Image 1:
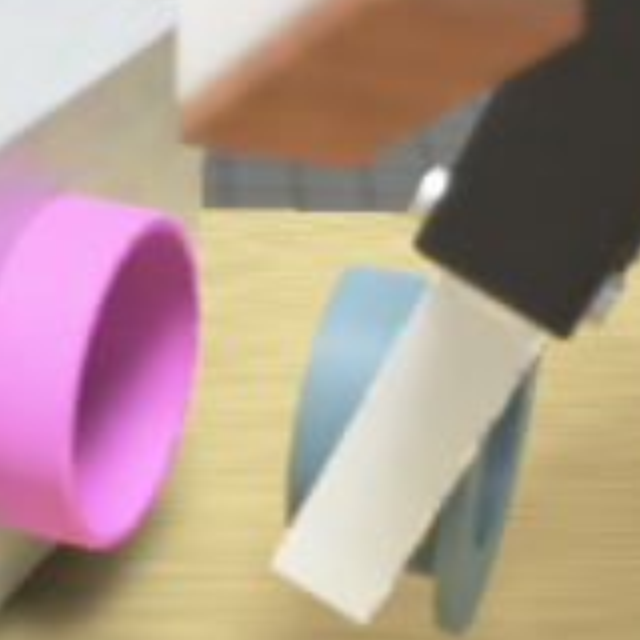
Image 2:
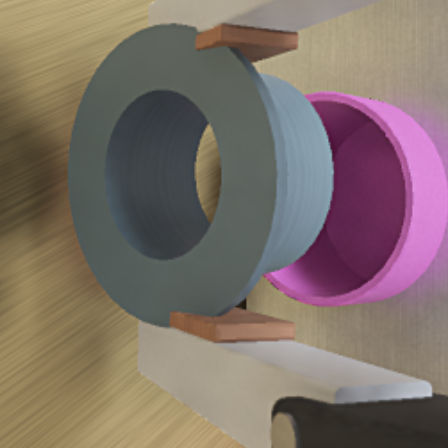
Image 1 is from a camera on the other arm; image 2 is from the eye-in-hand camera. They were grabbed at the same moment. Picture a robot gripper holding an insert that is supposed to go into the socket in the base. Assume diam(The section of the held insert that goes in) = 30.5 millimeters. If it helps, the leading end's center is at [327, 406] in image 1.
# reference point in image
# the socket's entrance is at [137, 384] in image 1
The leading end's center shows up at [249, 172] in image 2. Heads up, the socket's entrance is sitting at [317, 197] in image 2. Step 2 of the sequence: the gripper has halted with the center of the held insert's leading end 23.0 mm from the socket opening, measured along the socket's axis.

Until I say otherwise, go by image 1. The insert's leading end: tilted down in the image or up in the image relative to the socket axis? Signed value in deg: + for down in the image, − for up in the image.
+1
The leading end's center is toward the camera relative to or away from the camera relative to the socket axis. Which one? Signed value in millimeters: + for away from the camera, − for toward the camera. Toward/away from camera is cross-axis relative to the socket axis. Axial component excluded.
-4.5
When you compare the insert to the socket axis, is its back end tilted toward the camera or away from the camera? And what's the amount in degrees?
away, 4 degrees
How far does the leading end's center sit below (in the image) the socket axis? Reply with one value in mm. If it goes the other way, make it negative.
-2.0
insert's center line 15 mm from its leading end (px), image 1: [466, 434]
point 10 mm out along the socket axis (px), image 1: [221, 402]
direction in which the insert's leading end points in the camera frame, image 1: [-0.95, -0.21, 0.22]
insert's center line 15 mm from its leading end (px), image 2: [178, 174]
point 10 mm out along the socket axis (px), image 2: [281, 195]
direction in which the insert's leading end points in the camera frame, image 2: [0.72, 0.03, 0.69]
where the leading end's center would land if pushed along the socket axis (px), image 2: [336, 179]
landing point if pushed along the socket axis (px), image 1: [126, 363]
